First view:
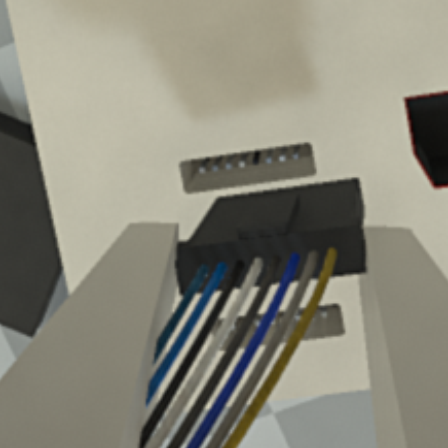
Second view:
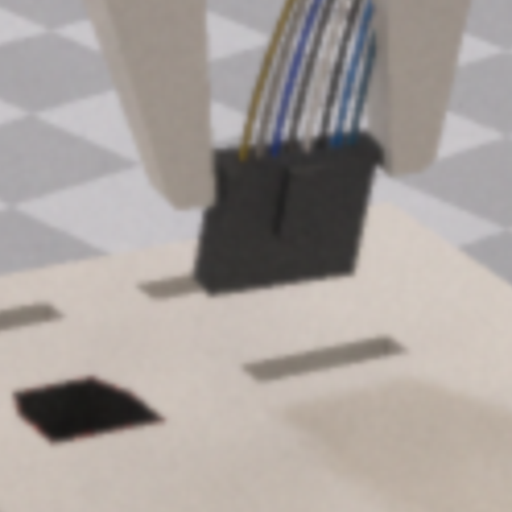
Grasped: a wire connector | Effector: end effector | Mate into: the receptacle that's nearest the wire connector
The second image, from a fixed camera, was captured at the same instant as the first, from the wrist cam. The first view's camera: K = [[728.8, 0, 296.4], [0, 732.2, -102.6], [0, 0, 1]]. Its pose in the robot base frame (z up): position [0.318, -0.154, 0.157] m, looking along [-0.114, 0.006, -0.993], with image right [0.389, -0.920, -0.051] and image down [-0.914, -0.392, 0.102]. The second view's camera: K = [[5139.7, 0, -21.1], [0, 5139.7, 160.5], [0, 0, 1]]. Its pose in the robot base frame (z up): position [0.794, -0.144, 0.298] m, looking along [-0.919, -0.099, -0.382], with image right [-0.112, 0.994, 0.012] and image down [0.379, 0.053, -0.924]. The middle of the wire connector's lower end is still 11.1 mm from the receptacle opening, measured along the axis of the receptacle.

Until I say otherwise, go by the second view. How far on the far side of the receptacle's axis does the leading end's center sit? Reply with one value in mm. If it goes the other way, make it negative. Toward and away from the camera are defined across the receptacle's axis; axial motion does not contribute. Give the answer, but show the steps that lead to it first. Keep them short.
The second view: leading end at [273, 277], receptacle at [324, 358]
The first view: leading end at [289, 204], receptacle at [247, 168]
Let g be the gap along the axis, d the offset away from the second view's camera, and s the offset to the right in the second view
s ≈ -6.0 mm
In the second view it looks 8.8 mm out along the axis: 0.91 g + 0.42 d = 8.8
In the first view it looks 2.8 mm out along the axis: 0.45 g + 0.89 d - 0.11 s = 2.8
Solving: g = 11.2 mm, d = -3.2 mm
So: -3.2

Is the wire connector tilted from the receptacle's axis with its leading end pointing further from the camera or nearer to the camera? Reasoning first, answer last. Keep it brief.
If it were straight, the wire connector would be seen about 66° from end-on
It's seen about 60° from end-on
Its tail end leans 66 - 60 = 6° nearer to the camera, so its leading end points further from the camera
So: further

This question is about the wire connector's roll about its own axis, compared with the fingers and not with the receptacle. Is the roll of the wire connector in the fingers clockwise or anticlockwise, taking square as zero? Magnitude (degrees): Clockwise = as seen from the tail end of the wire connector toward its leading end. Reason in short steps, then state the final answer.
Across its leading end, its midline runs from [199, 288] to [346, 266]
Square in the fingers, that would run from [192, 279] to [353, 275]
So it's rolled about 12° anticlockwise
So: anticlockwise, 12°

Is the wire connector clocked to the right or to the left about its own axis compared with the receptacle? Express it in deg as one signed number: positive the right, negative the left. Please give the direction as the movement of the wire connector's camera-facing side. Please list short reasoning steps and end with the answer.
Across its leading end, its midline runs from [199, 288] to [346, 266]
Matched to the receptacle, that would run from [198, 287] to [346, 267]
So it's rolled about 1° to the right
So: +1

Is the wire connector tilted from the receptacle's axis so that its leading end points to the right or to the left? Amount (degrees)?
left, 7°
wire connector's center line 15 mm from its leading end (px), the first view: [269, 255]
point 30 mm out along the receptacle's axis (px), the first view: [213, 305]
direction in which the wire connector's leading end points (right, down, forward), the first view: [0.13, 0.05, 0.99]
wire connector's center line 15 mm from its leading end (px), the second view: [295, 160]
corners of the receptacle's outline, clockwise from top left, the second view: [237, 365], [387, 335], [410, 351], [259, 382]
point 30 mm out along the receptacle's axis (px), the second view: [334, 111]
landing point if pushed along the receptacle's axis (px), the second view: [270, 368]
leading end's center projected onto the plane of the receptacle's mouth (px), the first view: [294, 163]

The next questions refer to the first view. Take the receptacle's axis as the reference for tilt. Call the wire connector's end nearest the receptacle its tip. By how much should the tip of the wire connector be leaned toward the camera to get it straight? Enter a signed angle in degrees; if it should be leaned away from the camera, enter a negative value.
7°

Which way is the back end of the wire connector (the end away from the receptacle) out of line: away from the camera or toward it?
Toward it

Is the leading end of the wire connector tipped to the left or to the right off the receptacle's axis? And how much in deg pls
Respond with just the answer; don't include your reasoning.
right, 6°
